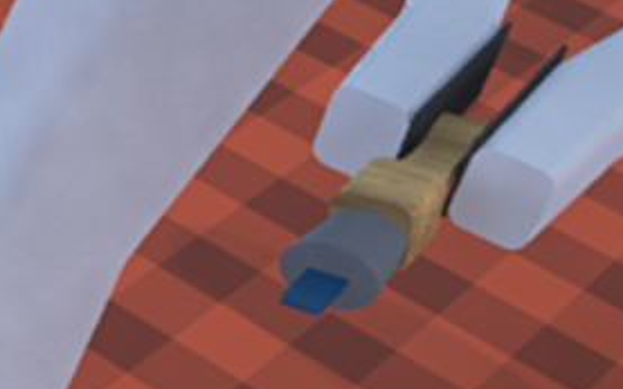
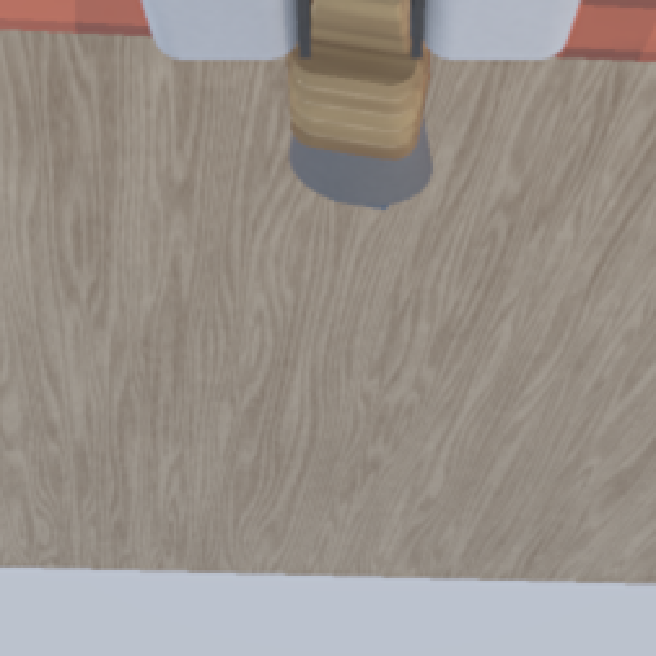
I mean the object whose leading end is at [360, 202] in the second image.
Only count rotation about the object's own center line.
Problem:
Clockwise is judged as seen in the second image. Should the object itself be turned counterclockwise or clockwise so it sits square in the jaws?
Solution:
counterclockwise

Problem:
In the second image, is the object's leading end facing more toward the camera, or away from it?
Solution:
away

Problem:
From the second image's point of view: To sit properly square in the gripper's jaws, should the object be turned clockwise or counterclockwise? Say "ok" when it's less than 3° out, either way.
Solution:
counterclockwise

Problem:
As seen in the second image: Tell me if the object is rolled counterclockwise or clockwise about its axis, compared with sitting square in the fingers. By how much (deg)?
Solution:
10° clockwise
